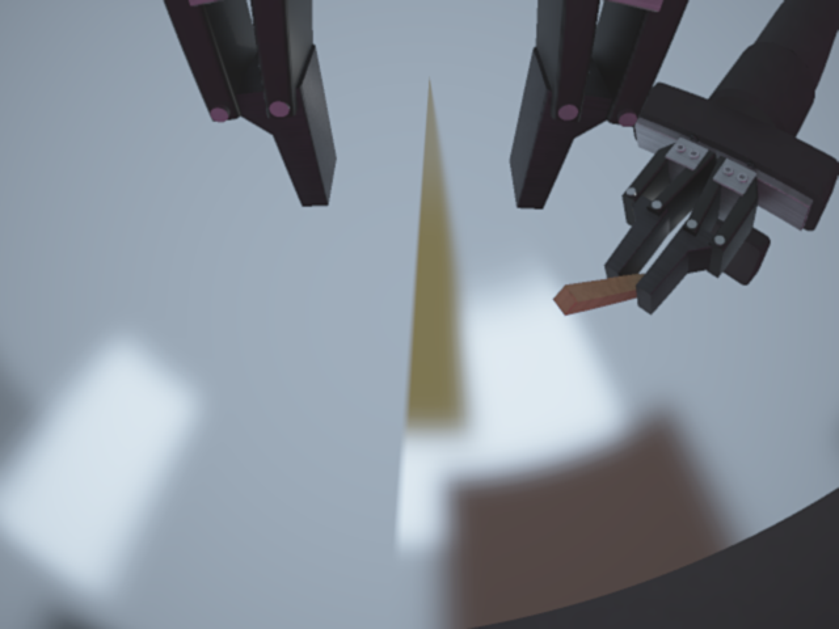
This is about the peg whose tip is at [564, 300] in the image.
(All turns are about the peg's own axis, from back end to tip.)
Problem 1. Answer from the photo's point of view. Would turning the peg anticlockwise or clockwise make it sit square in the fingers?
Anticlockwise
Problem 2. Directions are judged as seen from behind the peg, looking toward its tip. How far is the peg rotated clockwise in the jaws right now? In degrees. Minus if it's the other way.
-19
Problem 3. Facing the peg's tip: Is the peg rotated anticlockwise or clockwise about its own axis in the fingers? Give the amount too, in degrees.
Clockwise, 19°
